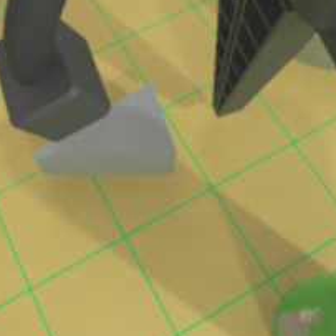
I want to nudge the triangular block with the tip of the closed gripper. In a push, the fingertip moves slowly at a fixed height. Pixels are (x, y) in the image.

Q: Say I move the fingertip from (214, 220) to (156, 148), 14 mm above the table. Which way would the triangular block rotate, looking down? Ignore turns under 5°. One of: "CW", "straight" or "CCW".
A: CCW

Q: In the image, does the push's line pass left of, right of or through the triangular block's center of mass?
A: Right of it

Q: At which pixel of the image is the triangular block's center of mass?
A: (122, 141)

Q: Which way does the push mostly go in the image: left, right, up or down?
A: up
